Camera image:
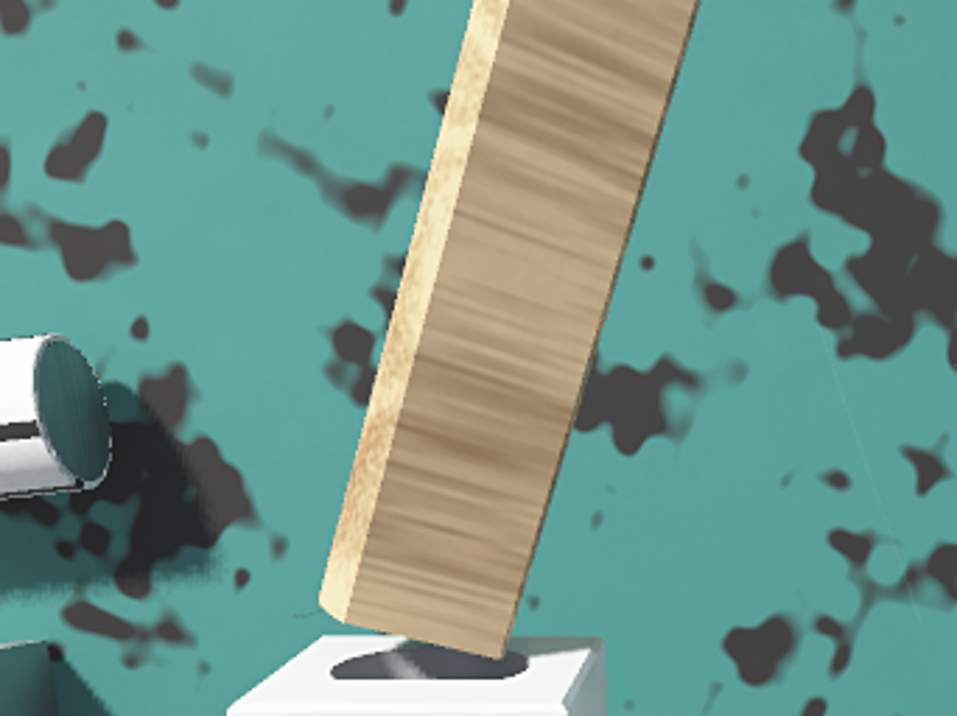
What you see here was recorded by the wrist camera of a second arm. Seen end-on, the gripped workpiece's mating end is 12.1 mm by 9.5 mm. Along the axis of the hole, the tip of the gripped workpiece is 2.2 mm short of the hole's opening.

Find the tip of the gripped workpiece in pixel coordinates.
[414, 624]
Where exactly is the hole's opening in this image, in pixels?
[432, 666]
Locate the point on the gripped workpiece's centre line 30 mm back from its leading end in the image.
[547, 148]
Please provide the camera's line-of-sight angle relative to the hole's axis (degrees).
77.4°
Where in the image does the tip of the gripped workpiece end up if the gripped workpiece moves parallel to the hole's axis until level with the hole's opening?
[416, 658]
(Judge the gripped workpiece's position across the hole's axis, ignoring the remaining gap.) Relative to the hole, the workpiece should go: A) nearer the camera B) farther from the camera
A
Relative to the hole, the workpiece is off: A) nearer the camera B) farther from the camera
B
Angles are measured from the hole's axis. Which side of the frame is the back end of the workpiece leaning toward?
Right
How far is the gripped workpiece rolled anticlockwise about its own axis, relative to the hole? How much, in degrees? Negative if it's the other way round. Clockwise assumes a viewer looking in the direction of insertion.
22.0
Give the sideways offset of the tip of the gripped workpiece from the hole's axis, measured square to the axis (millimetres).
3 mm
